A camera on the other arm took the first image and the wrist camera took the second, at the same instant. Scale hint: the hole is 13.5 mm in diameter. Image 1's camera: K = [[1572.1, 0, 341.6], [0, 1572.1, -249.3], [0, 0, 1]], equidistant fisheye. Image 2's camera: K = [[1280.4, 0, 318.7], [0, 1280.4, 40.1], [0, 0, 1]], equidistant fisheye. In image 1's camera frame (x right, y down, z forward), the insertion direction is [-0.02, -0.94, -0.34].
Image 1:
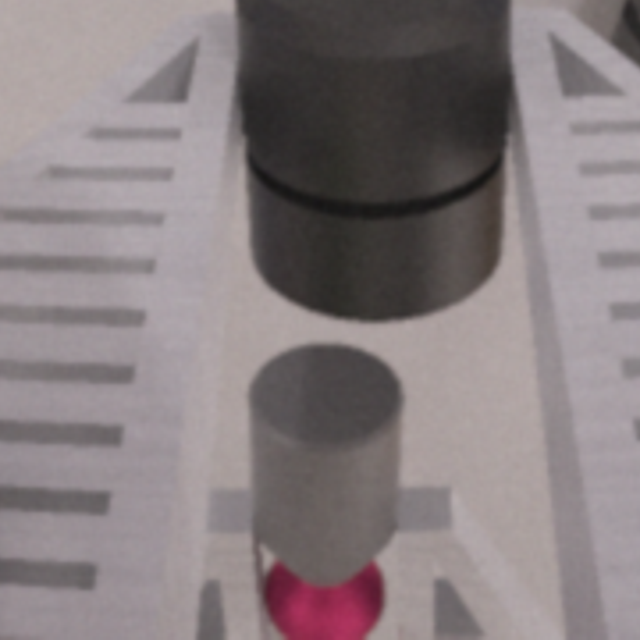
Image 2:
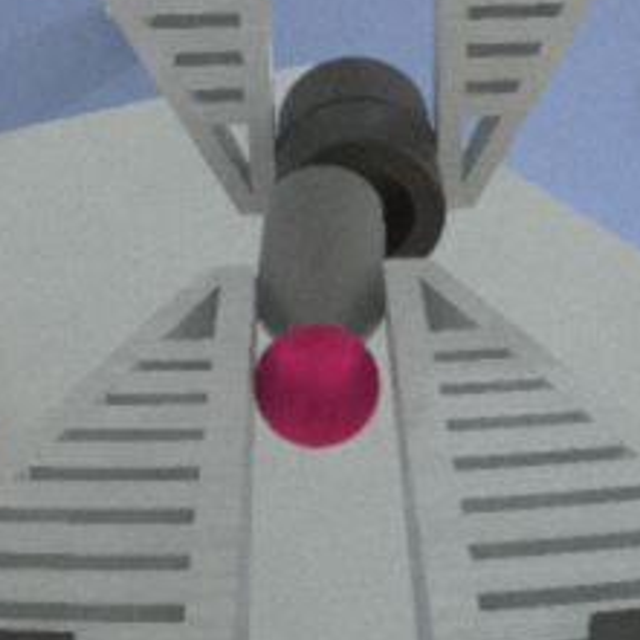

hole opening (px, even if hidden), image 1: [376, 244]
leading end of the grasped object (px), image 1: [326, 391]
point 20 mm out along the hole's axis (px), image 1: [378, 414]
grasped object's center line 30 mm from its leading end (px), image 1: [324, 598]
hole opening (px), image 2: [359, 217]
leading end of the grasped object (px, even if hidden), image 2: [323, 214]
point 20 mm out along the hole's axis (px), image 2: [366, 310]
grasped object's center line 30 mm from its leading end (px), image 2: [316, 391]
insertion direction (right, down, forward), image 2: [-0.01, -0.38, 0.92]
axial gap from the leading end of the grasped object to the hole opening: 10.6 mm
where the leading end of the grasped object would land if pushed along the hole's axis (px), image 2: [322, 168]
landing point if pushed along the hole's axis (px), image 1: [322, 296]
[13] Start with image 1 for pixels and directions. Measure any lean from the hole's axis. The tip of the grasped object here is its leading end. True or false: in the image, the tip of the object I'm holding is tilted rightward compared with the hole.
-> True
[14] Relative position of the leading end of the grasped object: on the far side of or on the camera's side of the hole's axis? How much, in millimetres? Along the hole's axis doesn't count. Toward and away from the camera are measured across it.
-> camera's side, 6.7 mm
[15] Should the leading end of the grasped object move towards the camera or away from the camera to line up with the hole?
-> away
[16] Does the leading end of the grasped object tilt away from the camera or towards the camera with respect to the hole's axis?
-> towards
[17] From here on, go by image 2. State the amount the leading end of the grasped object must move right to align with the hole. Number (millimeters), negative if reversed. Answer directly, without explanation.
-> 4.2
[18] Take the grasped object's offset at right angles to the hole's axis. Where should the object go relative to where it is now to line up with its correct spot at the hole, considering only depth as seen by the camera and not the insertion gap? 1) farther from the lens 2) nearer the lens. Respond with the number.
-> 1
